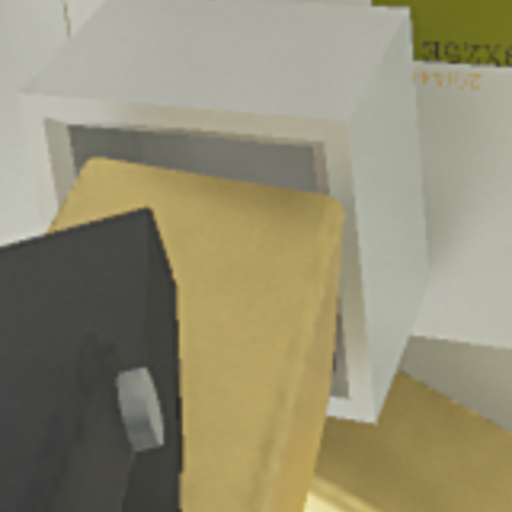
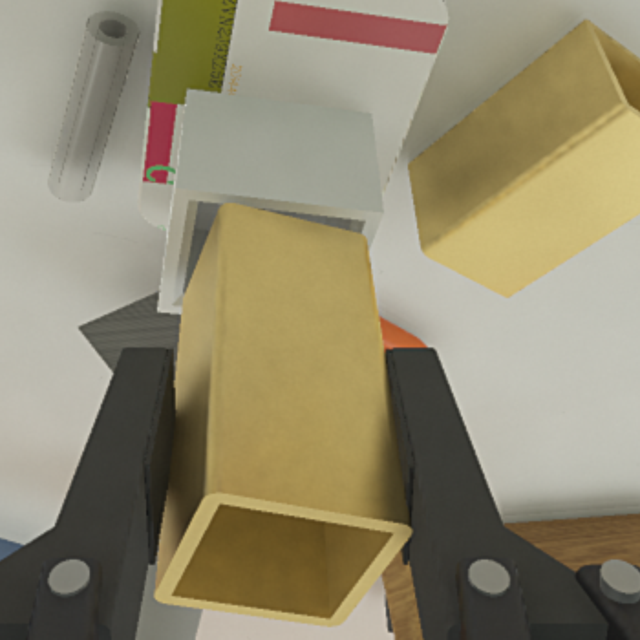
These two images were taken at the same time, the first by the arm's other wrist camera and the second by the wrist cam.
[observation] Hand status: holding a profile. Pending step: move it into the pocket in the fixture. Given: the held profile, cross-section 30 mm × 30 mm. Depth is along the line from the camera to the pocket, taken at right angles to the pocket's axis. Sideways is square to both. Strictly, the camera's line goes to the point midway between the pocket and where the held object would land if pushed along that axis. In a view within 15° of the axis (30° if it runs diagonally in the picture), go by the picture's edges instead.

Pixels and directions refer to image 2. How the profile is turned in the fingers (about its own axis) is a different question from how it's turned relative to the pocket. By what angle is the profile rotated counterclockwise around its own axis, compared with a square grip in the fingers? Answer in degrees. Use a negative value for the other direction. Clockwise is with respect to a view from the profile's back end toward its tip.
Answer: -19

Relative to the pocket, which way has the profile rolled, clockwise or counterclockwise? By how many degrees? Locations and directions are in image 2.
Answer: clockwise, 9 degrees

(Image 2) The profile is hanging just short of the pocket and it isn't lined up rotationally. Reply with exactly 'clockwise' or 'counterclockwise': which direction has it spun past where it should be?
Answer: clockwise

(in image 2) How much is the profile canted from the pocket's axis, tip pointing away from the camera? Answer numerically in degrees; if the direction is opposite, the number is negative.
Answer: 7

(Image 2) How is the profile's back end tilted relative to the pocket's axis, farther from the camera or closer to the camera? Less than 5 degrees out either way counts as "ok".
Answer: closer

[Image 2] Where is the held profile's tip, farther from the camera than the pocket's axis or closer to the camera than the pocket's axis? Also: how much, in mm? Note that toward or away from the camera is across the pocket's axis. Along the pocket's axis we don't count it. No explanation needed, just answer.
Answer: closer, 2 mm

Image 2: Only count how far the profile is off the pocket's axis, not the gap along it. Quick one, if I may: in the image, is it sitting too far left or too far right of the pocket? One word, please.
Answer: right

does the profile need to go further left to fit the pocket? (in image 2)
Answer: yes

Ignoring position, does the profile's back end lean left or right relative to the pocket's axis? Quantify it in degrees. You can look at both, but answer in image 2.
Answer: right, 1 degree

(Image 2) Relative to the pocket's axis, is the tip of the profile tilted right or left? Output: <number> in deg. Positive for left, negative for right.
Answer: 1

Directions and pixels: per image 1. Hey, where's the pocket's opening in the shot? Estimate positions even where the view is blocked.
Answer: (195, 257)

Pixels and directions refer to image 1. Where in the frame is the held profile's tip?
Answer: (206, 287)

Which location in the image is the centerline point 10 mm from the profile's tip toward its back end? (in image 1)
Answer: (186, 342)

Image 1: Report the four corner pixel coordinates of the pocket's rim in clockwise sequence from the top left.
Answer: (59, 132), (308, 155), (331, 383), (96, 345)

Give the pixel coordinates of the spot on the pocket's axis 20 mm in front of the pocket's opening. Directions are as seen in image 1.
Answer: (127, 364)

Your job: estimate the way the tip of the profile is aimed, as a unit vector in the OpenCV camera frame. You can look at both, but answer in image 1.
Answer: [0.26, -0.38, 0.89]

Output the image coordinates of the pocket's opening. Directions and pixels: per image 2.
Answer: (263, 265)

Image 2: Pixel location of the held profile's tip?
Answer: (272, 272)

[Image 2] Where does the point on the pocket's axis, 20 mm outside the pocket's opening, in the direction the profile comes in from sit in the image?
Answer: (262, 352)

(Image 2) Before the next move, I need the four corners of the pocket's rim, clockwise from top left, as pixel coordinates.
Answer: (197, 208), (353, 226), (321, 315), (181, 301)

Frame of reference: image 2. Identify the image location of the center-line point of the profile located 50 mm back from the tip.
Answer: (277, 516)

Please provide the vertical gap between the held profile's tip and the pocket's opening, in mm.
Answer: 3 mm

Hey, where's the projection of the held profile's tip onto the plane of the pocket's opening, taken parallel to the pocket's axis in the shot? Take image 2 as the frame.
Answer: (272, 258)

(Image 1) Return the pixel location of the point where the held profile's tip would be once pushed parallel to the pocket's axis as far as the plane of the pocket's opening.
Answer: (217, 270)
